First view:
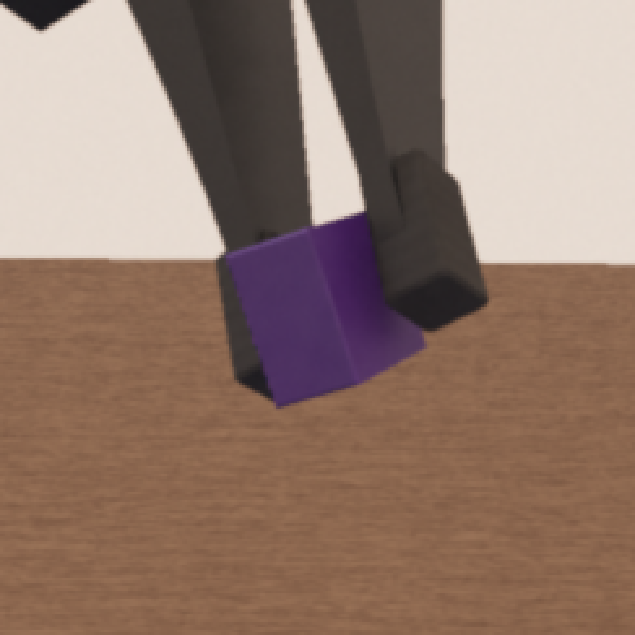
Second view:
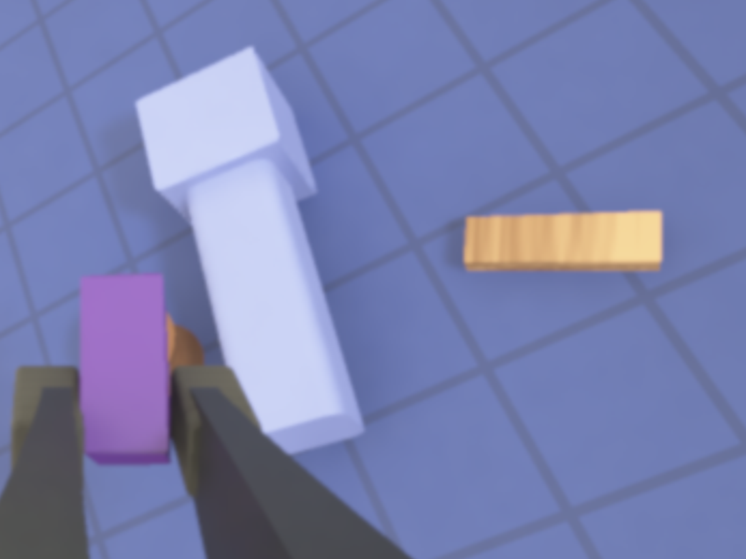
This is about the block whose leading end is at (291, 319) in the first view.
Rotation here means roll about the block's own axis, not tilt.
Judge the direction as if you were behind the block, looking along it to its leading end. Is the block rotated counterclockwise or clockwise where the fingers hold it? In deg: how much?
9.2° counterclockwise
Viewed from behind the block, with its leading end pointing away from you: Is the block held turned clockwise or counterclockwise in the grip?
counterclockwise
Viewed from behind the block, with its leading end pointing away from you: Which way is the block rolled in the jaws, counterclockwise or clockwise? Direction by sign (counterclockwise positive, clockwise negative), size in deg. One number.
9.2
